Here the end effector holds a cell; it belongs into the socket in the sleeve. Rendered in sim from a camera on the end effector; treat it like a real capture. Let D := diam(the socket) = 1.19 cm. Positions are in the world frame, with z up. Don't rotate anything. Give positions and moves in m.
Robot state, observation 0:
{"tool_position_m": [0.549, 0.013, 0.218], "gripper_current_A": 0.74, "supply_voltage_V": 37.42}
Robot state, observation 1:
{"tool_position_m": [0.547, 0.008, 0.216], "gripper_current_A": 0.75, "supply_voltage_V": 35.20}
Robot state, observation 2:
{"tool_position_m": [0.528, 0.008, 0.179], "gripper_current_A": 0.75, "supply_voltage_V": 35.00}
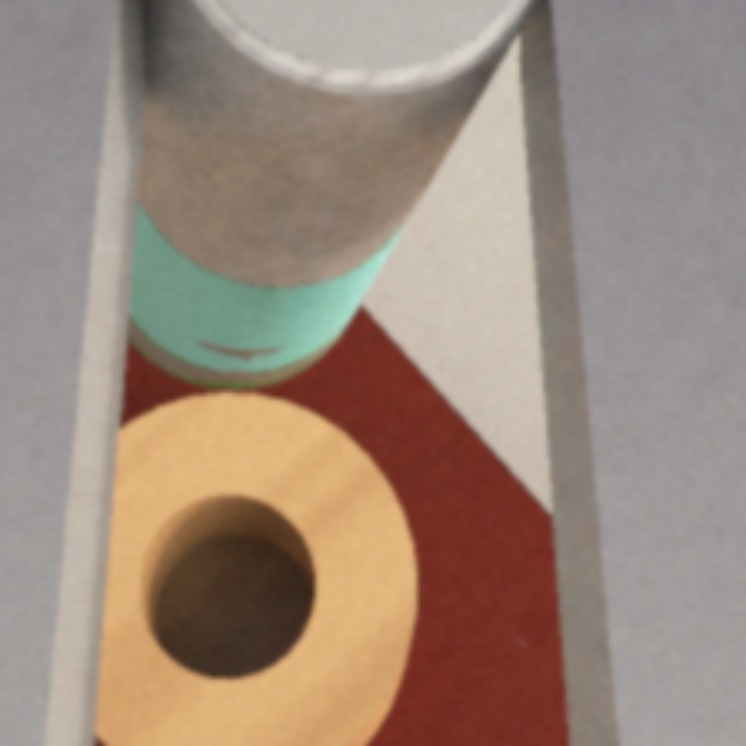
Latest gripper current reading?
0.75 A
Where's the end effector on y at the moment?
0.008
